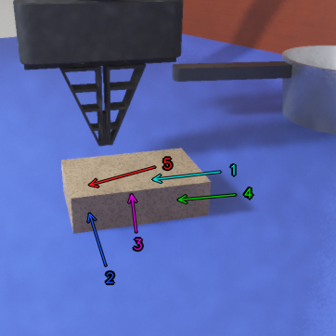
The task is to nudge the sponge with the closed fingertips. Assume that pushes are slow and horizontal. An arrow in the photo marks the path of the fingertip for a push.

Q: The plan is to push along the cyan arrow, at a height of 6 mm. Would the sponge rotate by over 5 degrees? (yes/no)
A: yes
